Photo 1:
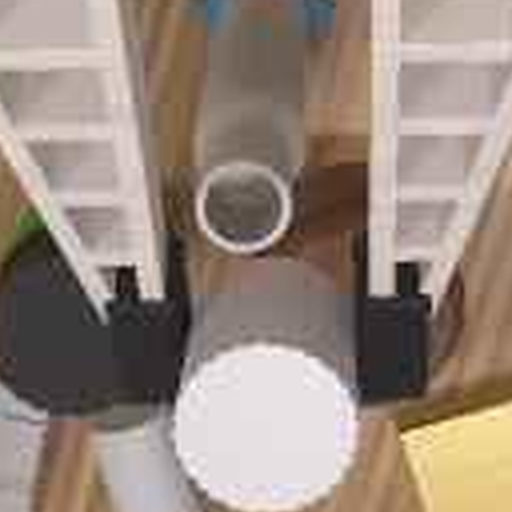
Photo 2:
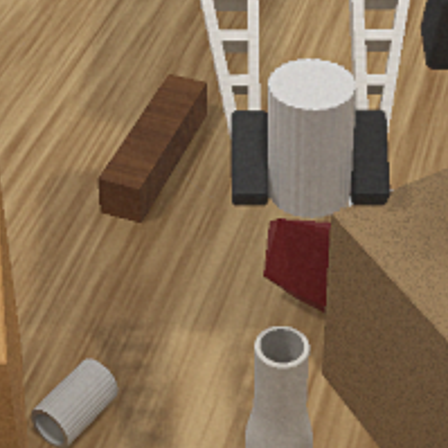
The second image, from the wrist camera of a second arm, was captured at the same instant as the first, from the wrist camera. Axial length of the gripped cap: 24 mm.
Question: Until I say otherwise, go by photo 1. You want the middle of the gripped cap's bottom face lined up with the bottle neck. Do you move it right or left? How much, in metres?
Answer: 0.0040 m left
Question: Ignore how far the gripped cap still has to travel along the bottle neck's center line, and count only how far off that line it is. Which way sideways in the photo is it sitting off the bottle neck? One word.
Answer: right
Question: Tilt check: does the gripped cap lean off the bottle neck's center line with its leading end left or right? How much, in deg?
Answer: 0.8° right
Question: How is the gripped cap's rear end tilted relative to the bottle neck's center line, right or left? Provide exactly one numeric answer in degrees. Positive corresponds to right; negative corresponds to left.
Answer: -0.8
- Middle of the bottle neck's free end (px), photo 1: [243, 207]
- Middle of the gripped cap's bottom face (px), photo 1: [273, 332]
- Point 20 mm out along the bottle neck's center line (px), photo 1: [237, 262]
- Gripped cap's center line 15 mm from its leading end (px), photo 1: [268, 390]
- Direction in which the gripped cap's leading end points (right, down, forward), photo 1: [0.00, -0.32, 0.95]
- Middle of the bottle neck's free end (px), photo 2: [281, 345]
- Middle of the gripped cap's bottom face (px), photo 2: [309, 190]
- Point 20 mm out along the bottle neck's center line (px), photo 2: [284, 273]
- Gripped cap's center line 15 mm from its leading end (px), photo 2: [310, 124]
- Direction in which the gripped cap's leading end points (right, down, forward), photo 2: [0.03, 0.85, 0.53]
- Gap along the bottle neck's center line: 0.0412 m
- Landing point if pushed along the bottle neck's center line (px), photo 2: [302, 346]
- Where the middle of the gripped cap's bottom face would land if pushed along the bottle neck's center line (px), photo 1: [278, 206]
